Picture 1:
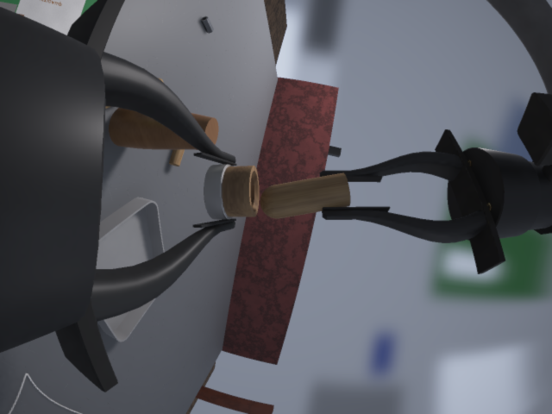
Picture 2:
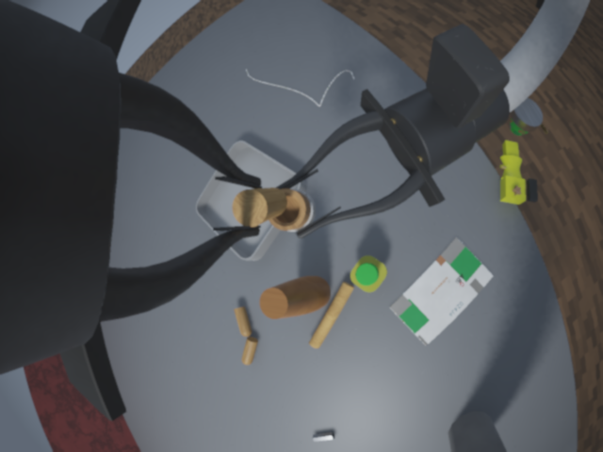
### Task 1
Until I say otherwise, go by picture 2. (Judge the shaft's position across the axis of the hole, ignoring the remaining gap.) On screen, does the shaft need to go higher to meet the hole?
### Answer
No
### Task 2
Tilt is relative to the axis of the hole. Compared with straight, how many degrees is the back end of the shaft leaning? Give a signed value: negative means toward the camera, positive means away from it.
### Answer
-6°
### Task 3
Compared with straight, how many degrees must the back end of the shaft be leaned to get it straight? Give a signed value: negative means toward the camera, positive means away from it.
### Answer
+6°
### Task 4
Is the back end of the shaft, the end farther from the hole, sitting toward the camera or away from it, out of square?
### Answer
Toward the camera
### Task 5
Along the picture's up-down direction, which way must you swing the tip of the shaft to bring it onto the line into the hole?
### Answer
Downward
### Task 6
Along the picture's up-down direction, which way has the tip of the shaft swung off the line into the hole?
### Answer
Upward
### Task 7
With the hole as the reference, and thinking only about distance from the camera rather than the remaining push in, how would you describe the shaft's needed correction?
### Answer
Closer to the camera
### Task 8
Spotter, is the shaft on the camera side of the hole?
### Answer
No
